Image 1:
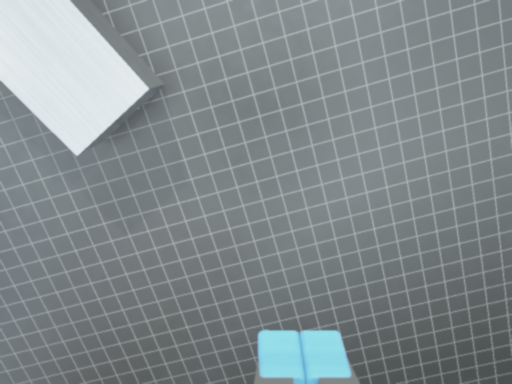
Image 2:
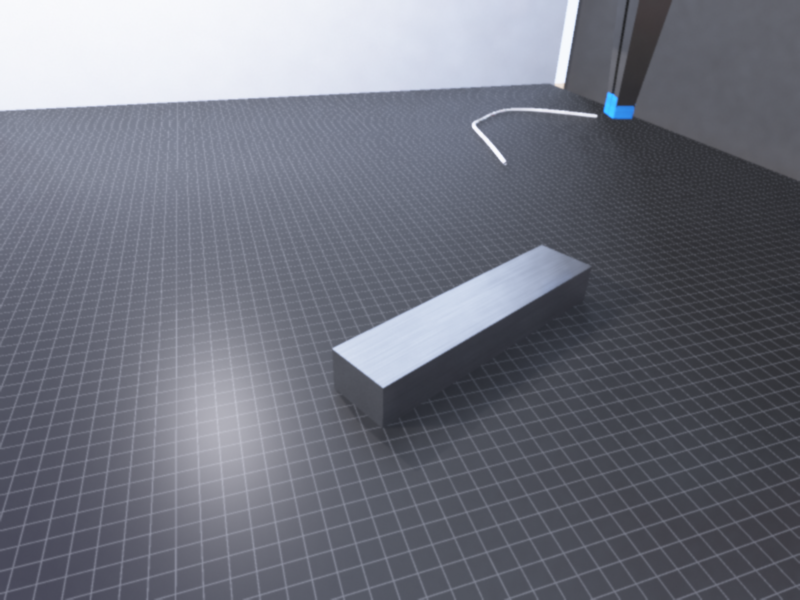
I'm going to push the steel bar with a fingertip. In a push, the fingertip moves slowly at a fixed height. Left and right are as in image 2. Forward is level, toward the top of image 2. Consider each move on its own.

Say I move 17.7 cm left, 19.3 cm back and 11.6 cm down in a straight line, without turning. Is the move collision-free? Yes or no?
No

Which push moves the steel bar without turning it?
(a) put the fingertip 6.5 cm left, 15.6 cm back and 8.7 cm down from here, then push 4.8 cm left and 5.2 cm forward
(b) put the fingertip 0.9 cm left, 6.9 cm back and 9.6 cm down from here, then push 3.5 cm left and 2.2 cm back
(b)

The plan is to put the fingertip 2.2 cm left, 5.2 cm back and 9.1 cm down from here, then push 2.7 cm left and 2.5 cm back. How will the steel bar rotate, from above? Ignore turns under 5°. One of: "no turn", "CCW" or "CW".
no turn

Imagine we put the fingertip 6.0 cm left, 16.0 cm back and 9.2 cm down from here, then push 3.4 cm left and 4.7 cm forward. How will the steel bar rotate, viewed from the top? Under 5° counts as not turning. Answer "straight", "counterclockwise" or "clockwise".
counterclockwise

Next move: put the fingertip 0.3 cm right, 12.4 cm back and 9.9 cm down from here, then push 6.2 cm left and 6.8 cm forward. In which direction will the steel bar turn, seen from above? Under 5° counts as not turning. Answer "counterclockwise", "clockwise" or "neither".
counterclockwise

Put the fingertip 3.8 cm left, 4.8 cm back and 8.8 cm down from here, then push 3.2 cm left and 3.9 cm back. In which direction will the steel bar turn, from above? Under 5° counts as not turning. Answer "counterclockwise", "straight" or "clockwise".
straight

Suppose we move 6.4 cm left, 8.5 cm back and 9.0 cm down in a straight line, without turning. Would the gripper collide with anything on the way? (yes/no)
yes

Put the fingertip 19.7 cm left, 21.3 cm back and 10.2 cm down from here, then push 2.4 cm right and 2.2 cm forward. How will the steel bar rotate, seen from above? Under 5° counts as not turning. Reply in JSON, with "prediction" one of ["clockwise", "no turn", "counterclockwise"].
{"prediction": "no turn"}
